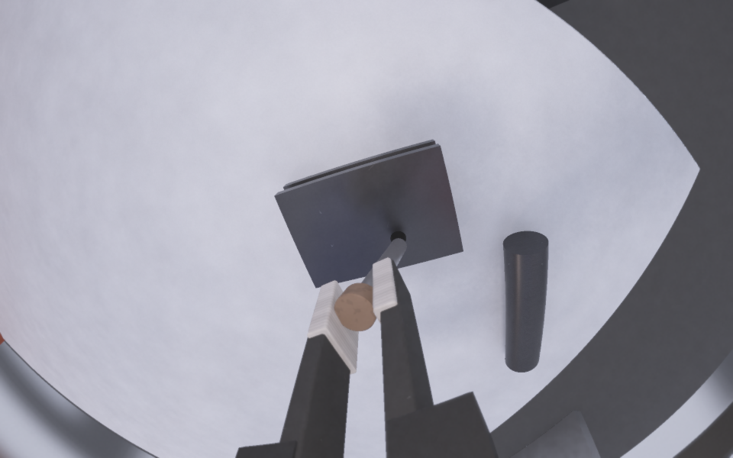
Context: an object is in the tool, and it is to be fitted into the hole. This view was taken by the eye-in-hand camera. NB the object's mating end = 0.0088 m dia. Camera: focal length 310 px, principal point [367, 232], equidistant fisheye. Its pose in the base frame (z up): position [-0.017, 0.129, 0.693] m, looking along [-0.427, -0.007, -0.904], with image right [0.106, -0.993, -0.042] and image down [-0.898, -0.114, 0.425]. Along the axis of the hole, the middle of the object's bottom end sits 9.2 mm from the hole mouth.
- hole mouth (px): [398, 238]
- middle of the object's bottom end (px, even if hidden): [399, 245]
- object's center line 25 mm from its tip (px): [388, 262]
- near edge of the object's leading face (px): [398, 239]
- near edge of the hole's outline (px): [397, 231]
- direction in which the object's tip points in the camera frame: [0.30, -0.27, 0.91]
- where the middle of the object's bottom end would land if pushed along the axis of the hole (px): [398, 238]
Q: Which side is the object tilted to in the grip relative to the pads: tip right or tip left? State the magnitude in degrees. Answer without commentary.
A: 14.0 degrees right
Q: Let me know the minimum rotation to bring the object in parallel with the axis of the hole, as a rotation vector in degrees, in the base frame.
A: [16, -7, 0]
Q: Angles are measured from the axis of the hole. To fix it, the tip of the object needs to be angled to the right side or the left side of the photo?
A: It needs to be angled to the left side.
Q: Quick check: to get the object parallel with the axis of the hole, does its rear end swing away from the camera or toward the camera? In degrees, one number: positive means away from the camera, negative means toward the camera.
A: 10.4
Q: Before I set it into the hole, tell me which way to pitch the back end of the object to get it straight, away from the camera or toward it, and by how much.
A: Away from the camera by 10.4°
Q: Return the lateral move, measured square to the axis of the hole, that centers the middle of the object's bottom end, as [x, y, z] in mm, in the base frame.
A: [-0.1, 0.0, 0.0]
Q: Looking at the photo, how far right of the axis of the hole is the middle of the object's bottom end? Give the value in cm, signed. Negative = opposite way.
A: 0.00
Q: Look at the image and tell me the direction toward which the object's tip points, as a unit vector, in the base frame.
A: [-0.11, -0.27, -0.96]
